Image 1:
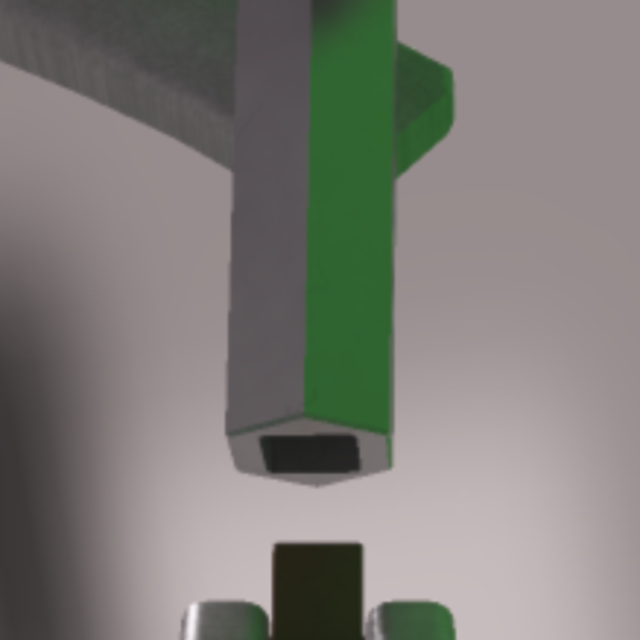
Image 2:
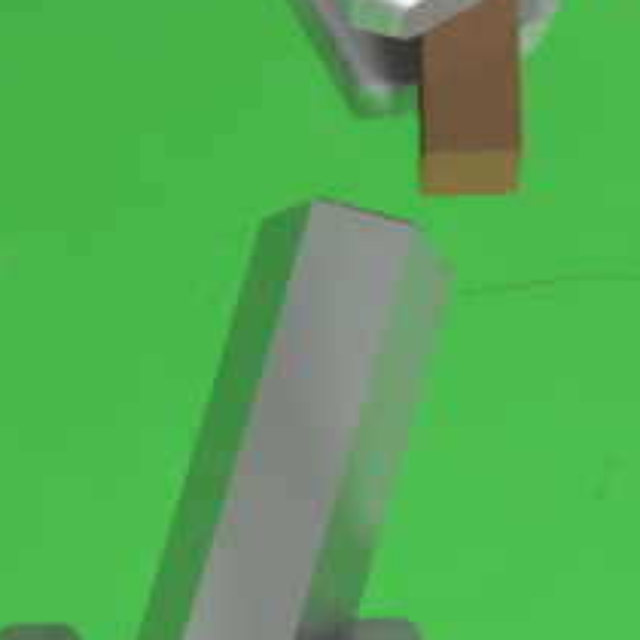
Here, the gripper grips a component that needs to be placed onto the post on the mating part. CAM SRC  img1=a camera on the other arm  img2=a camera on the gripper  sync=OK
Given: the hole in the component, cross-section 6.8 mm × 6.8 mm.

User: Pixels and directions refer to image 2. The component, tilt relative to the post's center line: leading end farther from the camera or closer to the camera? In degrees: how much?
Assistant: 0 degrees
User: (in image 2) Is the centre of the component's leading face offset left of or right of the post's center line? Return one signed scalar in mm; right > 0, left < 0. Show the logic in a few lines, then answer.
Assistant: Leading end at (359, 241), post at (470, 174)
Gap along the axis ≈ 4.6 mm
Pushed straight on, it lands at (358, 175)
Its miss has a component of 111.6 px left
Scale that way ≈ 15.54 px/mm
Offset = 111.6 / 15.54 = 7.2 mm
Answer: -7.2
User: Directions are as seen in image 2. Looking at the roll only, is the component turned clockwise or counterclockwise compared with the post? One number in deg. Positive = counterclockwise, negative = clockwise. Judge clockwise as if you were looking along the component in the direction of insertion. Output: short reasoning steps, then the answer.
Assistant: Across its leading end, its midline runs from (269, 216) to (450, 266)
Matched to the post, that would run from (269, 219) to (451, 264)
So it's rolled about 4° clockwise
Answer: -4
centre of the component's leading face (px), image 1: (310, 454)
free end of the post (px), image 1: (317, 569)
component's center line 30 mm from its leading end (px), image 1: (317, 70)
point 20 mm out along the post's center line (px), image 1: (317, 356)
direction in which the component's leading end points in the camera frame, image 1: [-0.02, 0.97, -0.25]
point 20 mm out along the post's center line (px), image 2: (477, 472)
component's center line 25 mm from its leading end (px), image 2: (252, 608)
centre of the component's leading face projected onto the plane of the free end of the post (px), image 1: (310, 506)
